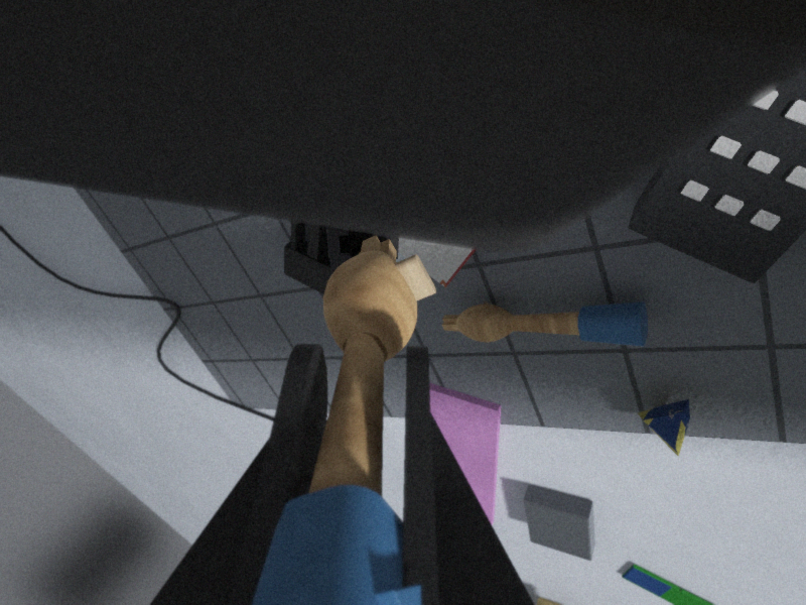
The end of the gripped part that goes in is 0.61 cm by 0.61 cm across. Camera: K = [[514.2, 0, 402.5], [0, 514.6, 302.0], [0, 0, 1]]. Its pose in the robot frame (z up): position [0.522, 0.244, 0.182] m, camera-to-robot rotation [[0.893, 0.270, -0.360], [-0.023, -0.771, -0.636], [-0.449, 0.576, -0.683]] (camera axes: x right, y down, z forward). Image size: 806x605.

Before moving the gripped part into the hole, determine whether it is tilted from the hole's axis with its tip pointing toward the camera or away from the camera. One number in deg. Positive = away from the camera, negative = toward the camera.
1

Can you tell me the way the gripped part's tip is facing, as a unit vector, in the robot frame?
[-0.43, -0.10, -0.90]

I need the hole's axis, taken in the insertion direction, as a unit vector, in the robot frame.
[-0.44, -0.09, -0.89]

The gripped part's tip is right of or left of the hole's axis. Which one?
Right

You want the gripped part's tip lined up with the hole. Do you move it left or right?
Left

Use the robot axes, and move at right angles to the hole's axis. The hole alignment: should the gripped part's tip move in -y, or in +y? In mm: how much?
+y, 0.5 mm

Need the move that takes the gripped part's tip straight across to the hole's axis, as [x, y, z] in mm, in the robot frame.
[-3.1, 0.5, 1.5]

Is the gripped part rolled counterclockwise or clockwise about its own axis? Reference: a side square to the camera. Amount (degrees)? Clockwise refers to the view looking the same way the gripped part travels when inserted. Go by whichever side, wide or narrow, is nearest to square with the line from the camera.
Counterclockwise, 35 degrees

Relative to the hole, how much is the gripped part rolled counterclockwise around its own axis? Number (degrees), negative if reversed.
28

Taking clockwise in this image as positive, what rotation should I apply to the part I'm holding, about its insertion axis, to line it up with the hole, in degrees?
+28°

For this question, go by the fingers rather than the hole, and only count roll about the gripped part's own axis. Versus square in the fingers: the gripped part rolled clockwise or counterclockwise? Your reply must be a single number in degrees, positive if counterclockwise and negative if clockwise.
28
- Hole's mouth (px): (358, 245)
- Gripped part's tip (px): (377, 251)
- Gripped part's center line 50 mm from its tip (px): (346, 501)
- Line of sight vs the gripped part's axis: 28 degrees
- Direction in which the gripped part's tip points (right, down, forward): [0.02, -0.56, 0.83]
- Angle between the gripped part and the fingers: 18 degrees
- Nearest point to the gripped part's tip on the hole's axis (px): (358, 249)
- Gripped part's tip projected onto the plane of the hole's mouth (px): (378, 247)
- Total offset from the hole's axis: 3.4 mm
